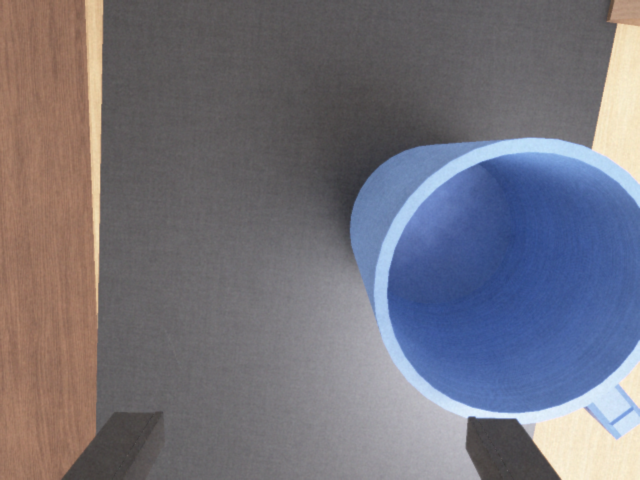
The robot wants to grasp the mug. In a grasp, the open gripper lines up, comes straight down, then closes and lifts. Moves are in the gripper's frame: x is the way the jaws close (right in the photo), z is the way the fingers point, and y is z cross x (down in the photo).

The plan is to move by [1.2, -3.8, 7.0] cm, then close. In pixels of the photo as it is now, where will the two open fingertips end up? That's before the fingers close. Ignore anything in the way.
[249, 235] and [449, 238]

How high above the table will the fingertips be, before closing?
4.7 cm

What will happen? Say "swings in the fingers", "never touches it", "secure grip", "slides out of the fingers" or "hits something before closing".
secure grip
